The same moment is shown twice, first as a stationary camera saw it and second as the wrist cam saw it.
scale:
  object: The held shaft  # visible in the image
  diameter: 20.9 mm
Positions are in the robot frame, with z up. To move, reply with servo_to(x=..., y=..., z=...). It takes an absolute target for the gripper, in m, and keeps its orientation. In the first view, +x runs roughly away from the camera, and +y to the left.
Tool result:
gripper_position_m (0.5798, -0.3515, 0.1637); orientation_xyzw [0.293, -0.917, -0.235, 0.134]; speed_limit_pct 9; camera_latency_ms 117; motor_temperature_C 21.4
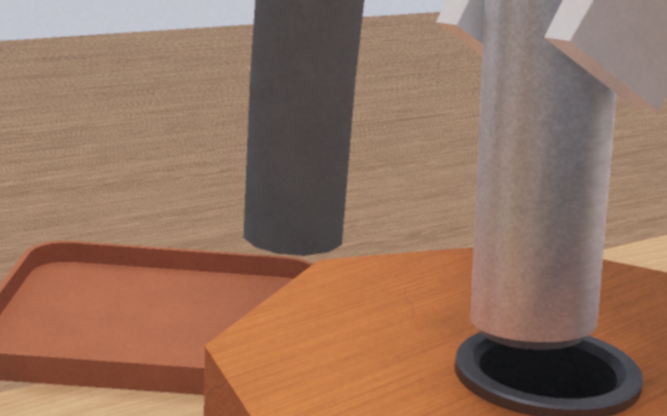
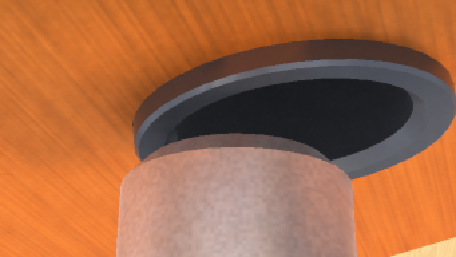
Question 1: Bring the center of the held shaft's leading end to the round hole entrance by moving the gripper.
servo_to(x=0.5744, y=-0.3544, z=0.1609)
